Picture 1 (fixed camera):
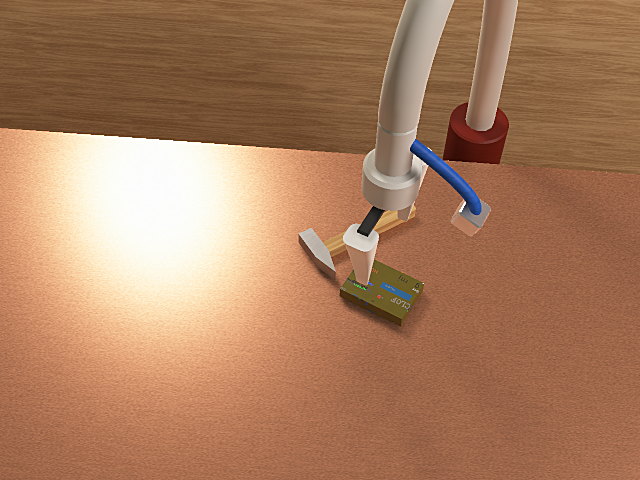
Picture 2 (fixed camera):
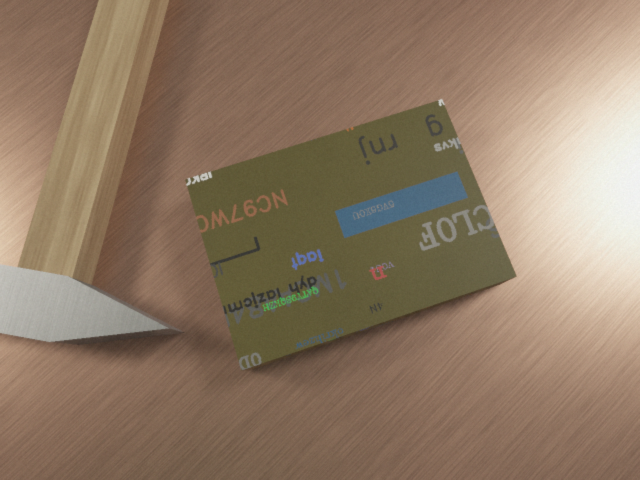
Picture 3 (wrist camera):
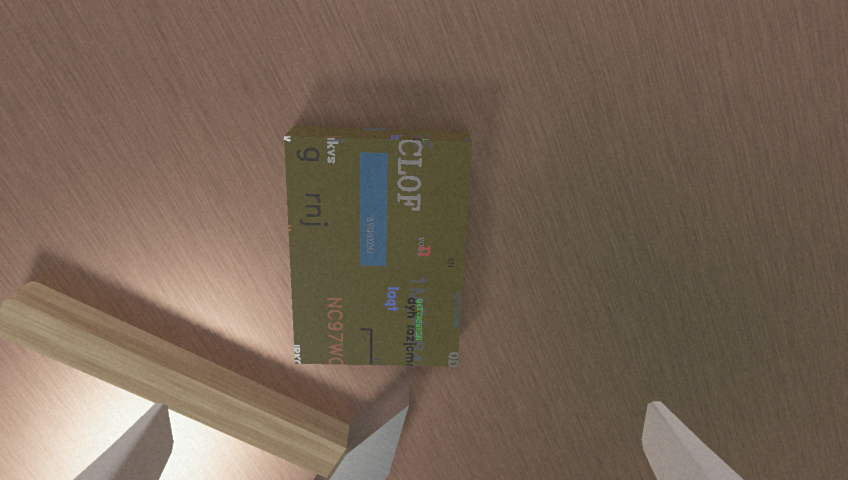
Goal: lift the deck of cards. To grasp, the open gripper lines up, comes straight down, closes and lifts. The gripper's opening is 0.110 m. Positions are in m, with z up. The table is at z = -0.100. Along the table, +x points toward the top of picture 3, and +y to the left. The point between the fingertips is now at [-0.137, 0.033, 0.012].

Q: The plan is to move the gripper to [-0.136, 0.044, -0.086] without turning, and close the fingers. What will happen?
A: It's held firmly, and lifts cleanly.

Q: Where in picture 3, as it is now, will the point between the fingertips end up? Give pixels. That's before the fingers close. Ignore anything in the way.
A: [380, 255]

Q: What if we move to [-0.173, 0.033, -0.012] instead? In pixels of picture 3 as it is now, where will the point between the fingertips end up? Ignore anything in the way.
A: [411, 469]

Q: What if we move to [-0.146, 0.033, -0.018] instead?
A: [409, 378]

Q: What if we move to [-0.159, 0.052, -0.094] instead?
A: [362, 299]

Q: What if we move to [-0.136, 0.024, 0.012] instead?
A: [448, 418]

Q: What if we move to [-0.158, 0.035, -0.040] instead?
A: [402, 371]

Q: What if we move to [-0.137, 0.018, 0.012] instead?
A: [473, 420]

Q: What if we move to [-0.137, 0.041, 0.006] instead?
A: [376, 407]

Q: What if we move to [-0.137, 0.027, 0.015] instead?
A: [436, 430]
